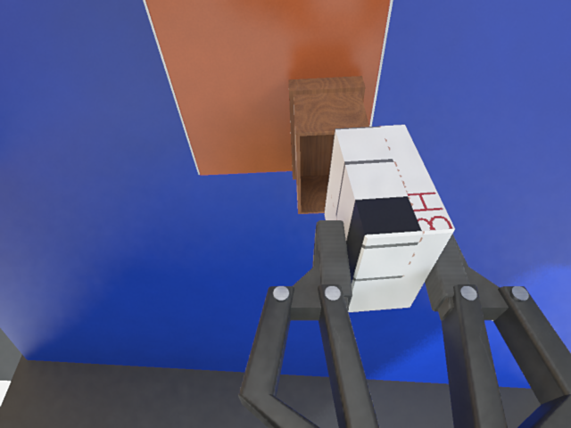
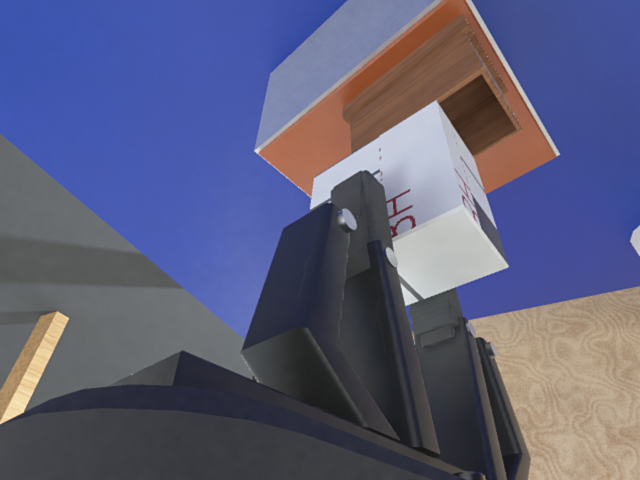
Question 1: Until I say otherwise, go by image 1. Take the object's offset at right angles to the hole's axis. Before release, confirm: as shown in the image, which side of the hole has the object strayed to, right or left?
Right

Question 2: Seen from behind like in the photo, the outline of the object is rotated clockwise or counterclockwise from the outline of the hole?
clockwise

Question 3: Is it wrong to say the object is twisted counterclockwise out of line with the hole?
Yes

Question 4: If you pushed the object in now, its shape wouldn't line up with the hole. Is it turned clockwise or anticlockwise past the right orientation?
It's turned clockwise past it.

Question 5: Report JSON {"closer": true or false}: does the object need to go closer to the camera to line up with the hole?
{"closer": false}

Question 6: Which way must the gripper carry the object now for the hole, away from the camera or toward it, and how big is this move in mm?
Away from the camera, 10.8 mm.

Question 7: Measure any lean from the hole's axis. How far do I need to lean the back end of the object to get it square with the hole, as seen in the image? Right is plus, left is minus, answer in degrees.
-4°

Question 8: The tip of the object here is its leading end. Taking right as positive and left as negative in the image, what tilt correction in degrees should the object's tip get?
4°
